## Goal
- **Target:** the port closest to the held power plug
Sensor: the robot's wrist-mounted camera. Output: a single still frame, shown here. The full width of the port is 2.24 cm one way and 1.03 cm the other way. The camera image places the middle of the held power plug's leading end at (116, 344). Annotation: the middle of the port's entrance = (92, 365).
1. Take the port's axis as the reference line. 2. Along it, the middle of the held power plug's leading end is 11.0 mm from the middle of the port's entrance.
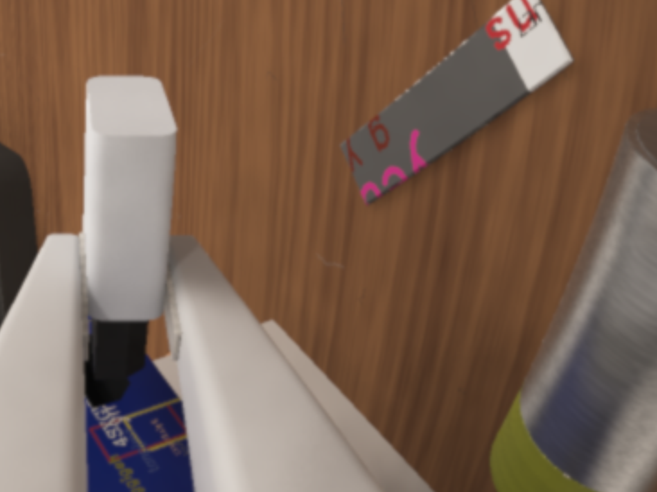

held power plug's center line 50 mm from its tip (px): (128, 108)
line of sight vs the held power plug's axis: 52°
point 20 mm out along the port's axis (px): (98, 294)
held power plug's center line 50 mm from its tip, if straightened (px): (141, 123)
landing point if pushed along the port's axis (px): (112, 381)

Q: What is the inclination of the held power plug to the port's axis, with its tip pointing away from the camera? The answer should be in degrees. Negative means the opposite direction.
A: -6

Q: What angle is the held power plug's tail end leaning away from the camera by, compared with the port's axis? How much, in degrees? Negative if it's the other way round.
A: 6

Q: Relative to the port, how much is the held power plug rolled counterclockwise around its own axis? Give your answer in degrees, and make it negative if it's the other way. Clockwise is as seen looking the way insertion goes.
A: -24

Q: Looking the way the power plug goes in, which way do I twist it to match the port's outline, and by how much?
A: Counterclockwise, 24°

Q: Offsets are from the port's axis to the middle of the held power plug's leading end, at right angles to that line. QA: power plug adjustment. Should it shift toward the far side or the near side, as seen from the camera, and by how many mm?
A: Far side, 4.3 mm

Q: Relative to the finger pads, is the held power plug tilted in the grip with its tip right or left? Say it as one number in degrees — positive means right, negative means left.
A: 1
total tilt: 7°
